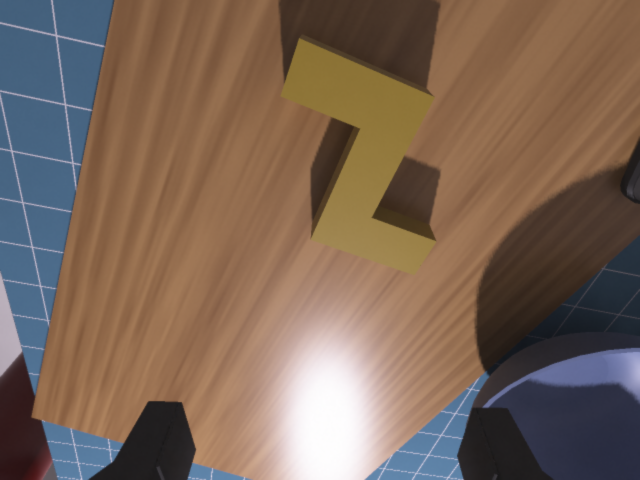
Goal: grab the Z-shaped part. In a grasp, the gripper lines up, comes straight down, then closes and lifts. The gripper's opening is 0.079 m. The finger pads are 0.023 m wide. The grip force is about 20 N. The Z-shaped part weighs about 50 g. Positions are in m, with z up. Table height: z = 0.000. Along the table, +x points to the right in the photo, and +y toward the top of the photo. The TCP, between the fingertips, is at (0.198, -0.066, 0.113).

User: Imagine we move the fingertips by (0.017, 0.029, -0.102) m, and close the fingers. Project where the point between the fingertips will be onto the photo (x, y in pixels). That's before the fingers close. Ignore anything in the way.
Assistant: (366, 187)

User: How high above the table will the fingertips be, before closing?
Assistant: 0.011 m

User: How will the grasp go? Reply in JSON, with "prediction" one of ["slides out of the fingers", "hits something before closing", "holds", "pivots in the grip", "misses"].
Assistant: {"prediction": "holds"}

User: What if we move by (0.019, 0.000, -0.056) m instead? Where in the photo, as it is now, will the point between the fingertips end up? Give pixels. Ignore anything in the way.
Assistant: (373, 301)

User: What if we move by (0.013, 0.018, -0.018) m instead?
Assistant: (370, 340)

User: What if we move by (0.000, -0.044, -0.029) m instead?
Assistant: (325, 426)

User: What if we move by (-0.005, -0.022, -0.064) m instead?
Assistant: (315, 325)

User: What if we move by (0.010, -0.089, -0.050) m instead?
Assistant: (345, 441)
